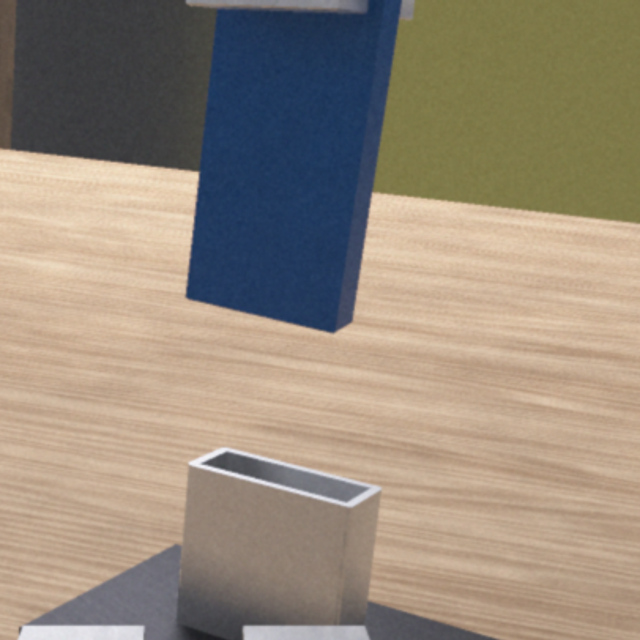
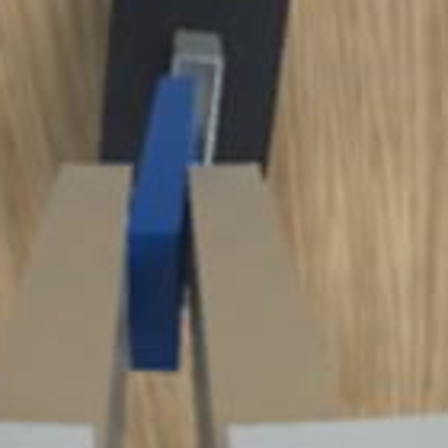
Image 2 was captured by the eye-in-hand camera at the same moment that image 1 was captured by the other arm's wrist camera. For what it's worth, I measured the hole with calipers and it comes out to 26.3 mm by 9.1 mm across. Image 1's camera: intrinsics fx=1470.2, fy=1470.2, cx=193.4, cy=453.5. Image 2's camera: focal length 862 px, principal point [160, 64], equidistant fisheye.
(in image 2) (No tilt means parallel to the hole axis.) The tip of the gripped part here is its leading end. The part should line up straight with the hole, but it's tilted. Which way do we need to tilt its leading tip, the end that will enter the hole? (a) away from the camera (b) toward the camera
a
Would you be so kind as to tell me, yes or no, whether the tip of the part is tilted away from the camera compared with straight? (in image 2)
No
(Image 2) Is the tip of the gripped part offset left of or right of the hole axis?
Left
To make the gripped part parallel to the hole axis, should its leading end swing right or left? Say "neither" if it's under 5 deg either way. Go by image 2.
neither
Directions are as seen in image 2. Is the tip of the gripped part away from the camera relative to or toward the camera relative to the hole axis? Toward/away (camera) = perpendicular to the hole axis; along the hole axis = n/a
Toward
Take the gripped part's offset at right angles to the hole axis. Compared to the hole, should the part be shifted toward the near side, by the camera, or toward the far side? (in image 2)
Toward the far side, 4 mm.
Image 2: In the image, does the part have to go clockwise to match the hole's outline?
Yes.
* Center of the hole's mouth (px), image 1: [284, 475]
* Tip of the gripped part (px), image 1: [268, 311]
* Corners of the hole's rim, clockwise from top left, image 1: [198, 463], [226, 450], [371, 488], [346, 502]
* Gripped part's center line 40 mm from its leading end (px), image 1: [303, 42]
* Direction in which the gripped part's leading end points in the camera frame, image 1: [-0.11, 0.93, 0.36]
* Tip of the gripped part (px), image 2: [177, 131]
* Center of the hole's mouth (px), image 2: [192, 113]
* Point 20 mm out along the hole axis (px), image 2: [192, 139]
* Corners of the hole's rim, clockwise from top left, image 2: [179, 59], [216, 63], [204, 164], [168, 161]
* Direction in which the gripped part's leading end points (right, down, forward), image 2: [0.07, -0.29, 0.95]
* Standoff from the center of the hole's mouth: 27 mm
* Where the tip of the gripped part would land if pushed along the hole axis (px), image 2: [179, 97]
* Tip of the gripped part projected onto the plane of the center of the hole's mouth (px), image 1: [252, 475]
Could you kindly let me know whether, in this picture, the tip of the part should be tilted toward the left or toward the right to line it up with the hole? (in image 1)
The tip should be tilted toward the right.
